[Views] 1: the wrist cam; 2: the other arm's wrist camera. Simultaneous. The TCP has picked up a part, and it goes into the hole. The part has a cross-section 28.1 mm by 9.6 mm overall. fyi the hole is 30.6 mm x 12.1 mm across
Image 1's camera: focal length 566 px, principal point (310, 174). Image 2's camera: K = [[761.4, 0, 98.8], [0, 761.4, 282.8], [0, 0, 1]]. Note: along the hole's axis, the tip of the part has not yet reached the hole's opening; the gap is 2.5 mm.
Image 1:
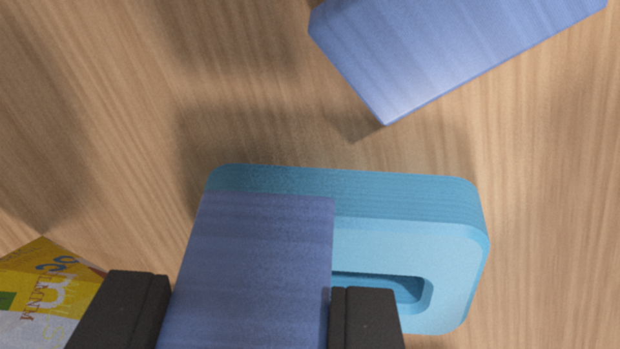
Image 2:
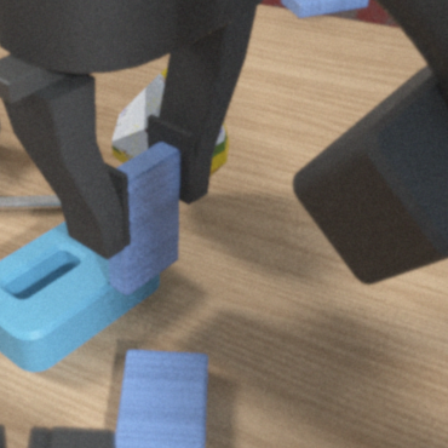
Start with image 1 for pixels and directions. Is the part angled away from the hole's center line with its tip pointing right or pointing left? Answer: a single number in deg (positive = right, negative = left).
0
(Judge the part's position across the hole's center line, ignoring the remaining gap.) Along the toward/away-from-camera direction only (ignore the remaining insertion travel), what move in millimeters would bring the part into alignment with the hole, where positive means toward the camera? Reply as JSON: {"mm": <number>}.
{"mm": -30.5}
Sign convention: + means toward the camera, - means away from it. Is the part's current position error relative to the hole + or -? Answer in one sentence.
The error is +.
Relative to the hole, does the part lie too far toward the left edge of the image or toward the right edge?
It lies too far toward the left edge.
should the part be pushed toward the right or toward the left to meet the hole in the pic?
toward the right
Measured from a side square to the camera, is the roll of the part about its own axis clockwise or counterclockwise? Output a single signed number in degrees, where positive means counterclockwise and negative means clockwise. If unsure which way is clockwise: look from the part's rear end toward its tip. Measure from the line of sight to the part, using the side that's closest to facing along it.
+9
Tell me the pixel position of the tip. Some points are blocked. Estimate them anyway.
(269, 206)
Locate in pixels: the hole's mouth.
(362, 292)
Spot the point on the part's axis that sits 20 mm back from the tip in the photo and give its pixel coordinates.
(256, 281)
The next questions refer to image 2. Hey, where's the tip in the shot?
(144, 272)
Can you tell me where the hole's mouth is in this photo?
(43, 270)
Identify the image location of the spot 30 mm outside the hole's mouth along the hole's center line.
(33, 204)
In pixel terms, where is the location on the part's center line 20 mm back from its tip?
(143, 228)
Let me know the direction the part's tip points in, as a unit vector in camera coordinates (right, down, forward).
[0.06, 0.74, 0.67]
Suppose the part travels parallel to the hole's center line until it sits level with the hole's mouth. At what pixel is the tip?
(145, 277)
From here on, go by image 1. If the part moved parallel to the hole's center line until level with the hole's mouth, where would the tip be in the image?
(270, 198)
